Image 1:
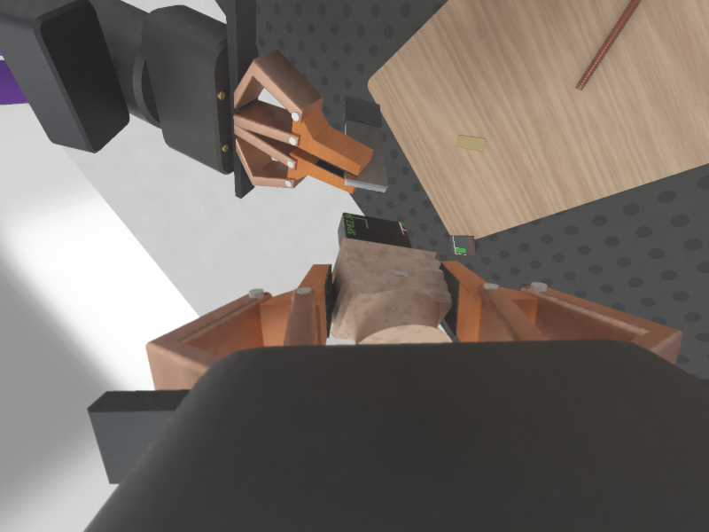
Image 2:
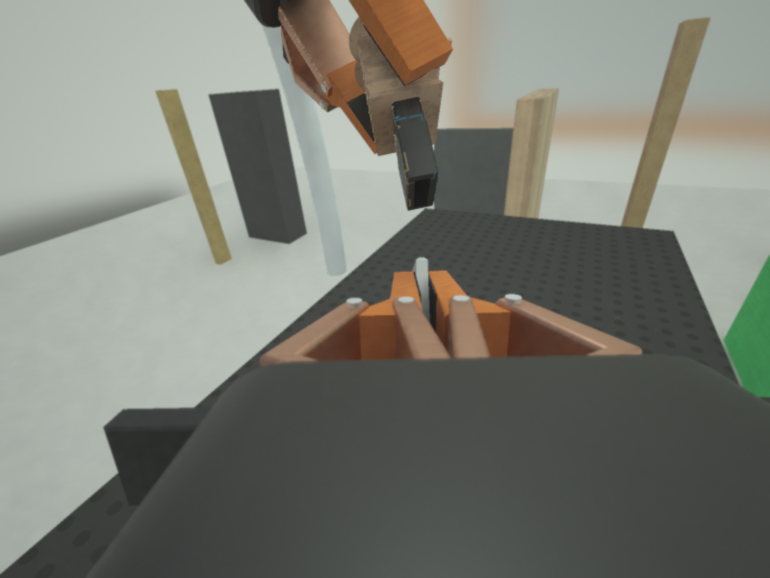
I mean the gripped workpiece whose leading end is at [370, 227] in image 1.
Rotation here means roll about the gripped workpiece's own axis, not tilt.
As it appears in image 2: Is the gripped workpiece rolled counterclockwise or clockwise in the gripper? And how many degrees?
counterclockwise, 17 deg
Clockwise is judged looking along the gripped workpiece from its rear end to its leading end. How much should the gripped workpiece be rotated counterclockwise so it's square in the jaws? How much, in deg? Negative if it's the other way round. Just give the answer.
17
